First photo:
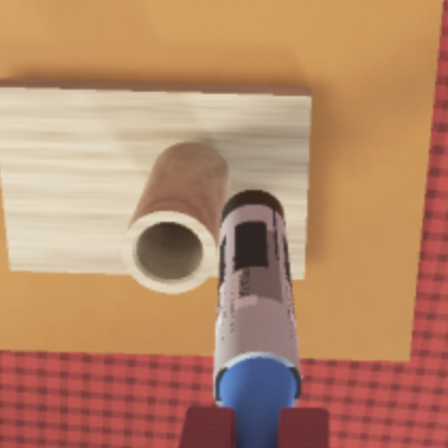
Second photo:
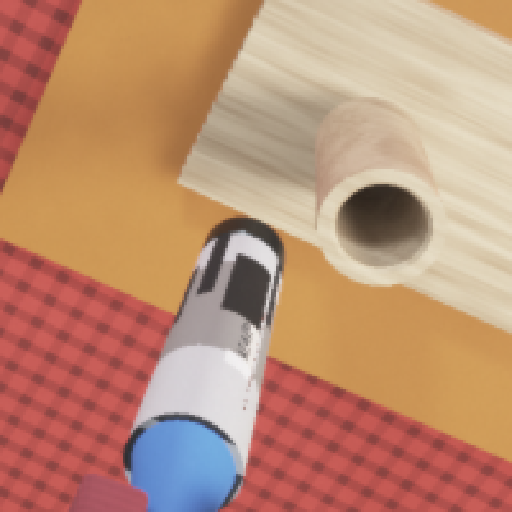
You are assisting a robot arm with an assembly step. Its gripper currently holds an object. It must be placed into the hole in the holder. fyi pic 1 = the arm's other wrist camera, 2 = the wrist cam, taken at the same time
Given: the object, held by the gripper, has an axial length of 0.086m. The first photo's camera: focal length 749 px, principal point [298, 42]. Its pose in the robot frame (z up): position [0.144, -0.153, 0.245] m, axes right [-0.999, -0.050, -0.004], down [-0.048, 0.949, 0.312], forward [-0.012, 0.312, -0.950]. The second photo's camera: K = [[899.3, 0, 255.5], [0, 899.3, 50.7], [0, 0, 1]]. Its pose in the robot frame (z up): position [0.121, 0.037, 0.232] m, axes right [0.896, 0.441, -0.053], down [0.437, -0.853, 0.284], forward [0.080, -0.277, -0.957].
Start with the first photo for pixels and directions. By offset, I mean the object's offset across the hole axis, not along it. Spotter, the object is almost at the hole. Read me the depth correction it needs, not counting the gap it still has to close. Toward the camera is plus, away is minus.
-19.1 mm
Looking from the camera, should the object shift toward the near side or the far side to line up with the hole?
Far side
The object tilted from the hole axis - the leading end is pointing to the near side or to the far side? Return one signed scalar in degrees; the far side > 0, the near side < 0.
1
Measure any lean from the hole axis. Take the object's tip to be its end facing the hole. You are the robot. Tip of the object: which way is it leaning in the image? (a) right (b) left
b
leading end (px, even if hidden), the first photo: [253, 215]
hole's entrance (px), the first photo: [169, 253]
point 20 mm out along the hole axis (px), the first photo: [155, 299]
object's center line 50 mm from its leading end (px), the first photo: [256, 346]
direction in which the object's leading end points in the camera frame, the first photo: [-0.07, -0.31, 0.95]
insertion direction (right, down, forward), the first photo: [0.00, -0.31, 0.95]
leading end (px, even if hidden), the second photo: [244, 252]
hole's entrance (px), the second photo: [381, 228]
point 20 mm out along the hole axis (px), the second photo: [390, 280]
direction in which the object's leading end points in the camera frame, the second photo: [0.12, -0.26, 0.96]
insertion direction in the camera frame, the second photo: [0.05, -0.28, 0.96]
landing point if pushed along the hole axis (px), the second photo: [246, 242]
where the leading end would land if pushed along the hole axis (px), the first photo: [254, 207]
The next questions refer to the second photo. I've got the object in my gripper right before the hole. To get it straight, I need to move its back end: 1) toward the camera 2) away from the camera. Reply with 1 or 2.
2
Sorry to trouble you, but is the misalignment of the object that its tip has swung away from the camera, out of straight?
Yes
